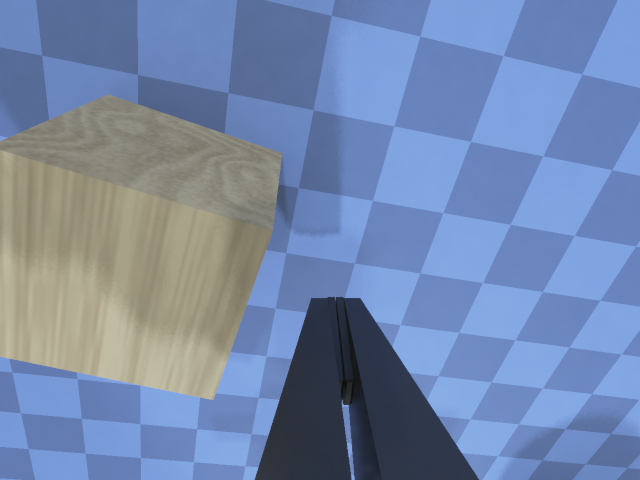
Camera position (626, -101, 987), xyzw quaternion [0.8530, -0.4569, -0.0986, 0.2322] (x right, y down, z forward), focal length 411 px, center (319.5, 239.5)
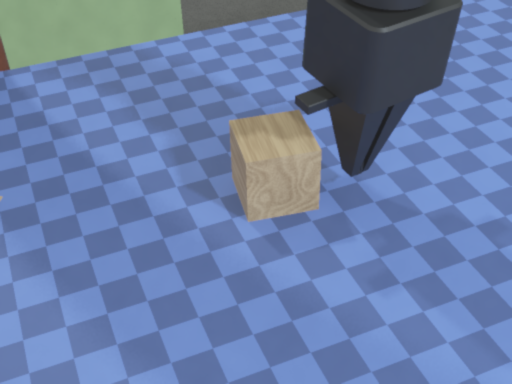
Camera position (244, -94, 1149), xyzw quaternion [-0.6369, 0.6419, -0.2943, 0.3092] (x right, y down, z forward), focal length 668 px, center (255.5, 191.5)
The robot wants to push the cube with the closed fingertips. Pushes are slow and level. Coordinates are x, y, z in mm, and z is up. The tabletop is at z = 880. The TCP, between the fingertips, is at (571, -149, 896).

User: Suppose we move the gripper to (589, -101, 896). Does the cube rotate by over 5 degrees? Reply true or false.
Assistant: true

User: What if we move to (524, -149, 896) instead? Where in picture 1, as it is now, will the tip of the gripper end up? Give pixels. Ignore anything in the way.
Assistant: (252, 403)

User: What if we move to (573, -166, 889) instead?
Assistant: (384, 313)

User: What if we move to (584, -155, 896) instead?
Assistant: (382, 283)

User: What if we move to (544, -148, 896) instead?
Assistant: (283, 366)

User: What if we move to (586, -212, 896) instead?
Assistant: (526, 361)
